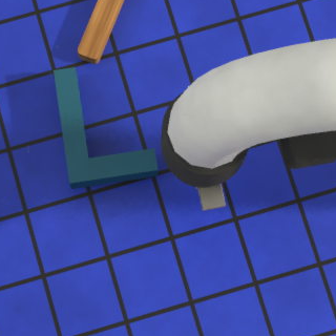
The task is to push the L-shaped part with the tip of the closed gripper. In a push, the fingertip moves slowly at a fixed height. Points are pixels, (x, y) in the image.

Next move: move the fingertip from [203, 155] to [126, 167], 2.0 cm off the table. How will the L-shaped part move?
It slides, and turns clockwise by about 10° (seen from above).
